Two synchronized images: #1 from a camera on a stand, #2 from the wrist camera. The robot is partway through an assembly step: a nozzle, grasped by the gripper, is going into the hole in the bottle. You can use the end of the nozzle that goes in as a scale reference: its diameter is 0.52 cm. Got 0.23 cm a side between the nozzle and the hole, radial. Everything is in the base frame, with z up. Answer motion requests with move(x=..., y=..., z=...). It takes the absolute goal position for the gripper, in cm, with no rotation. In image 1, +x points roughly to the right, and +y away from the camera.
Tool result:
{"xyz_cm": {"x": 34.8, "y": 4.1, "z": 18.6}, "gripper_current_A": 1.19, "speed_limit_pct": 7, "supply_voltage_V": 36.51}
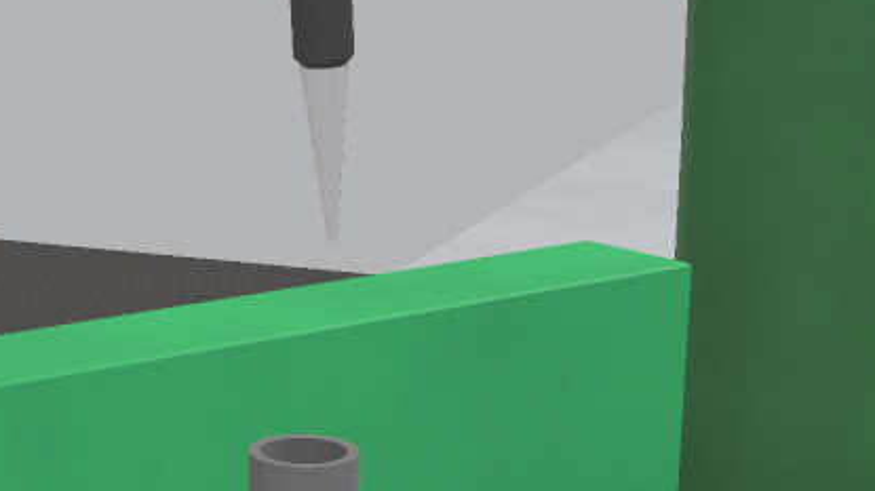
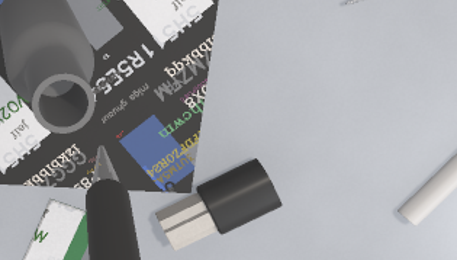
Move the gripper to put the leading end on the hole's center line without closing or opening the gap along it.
move(x=34.5, y=3.8, z=18.6)
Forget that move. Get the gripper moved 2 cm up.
move(x=34.8, y=4.1, z=20.6)
